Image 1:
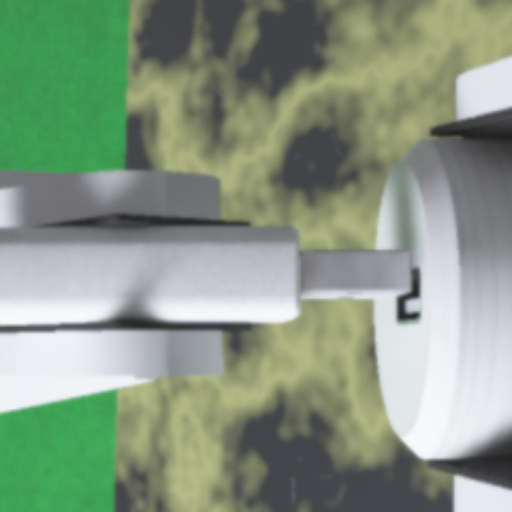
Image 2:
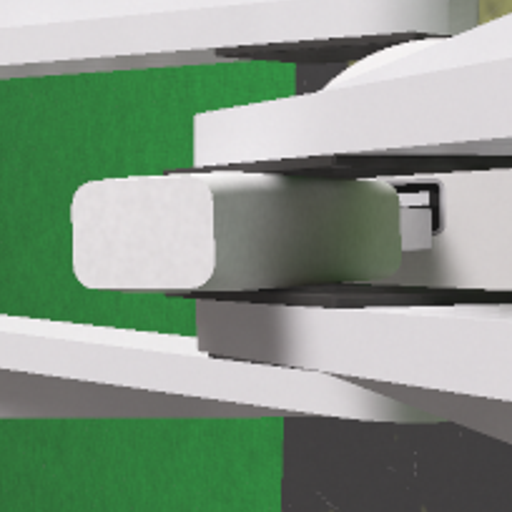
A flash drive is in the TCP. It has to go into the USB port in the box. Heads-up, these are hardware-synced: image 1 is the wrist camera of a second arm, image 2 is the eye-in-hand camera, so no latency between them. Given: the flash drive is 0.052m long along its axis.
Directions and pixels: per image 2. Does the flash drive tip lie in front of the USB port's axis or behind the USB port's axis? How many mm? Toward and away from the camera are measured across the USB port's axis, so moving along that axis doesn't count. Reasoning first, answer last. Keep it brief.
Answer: Image 2: leading end at (376, 231), USB port at (381, 207)
Image 1: leading end at (400, 274), USB port at (408, 297)
Let g be the gap along the axis, d the offset away from image 2's camera, and s the offset downward in image 2
s ≈ 2.5 mm
In image 2 it looks 0.5 mm out along the axis: 0.35 g + 0.94 d - 0.02 s = 0.5
In image 1 it looks 0.8 mm out along the axis: 0.98 g - 0.21 d = 0.8
Solving: g = 0.9 mm, d = 0.3 mm
Final answer: behind, 0.3 mm
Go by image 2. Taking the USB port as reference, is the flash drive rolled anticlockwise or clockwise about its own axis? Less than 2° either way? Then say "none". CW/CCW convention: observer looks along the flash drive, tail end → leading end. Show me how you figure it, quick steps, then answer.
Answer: Across its leading end, its midline runs from (375, 210) to (377, 251)
Matched to the USB port, that would run from (376, 210) to (376, 251)
So it's rolled about 1° anticlockwise
Final answer: none
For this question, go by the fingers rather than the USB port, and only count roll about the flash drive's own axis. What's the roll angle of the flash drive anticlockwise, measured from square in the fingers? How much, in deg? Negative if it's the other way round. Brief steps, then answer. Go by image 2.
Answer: Across its leading end, its midline runs from (375, 210) to (377, 251)
Square in the fingers, that would run from (376, 210) to (376, 251)
So it's rolled about 1° anticlockwise
Final answer: +1
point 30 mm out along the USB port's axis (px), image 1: (137, 299)
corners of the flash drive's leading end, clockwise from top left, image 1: (389, 259), (411, 249), (412, 291), (390, 298)
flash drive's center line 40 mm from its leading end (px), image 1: (38, 276)
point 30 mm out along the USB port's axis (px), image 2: (263, 205)
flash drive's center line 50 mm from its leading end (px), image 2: (153, 233)
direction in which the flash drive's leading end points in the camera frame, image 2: [0.62, -0.01, 0.78]
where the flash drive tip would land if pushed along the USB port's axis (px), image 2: (379, 231)
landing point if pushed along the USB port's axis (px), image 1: (408, 274)
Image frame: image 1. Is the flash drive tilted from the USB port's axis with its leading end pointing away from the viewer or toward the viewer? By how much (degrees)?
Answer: 0°
